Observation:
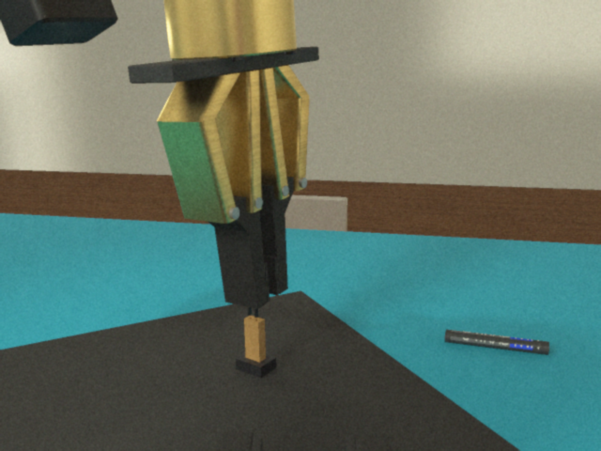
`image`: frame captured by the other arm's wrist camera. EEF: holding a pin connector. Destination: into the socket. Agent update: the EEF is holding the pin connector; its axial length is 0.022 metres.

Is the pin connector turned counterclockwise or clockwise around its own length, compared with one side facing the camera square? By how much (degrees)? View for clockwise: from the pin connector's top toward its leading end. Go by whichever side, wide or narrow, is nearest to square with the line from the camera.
Hard to tell from this view: probably between 45° clockwise and 0°. I'd look again from closer, or from another side.
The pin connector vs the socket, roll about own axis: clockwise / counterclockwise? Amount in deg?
Can't tell exactly from this view: somewhere between 9° clockwise and 36° counterclockwise. I'd look again from closer, or from another side.
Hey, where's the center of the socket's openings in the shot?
x=254, y=319
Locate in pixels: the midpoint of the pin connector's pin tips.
x=252, y=316
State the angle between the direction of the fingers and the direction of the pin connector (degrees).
7°
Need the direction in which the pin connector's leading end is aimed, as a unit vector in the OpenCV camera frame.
[-0.05, 0.97, 0.24]
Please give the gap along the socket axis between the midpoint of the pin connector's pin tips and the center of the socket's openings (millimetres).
1 mm
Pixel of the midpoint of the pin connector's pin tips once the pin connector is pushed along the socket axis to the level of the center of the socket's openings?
x=253, y=319
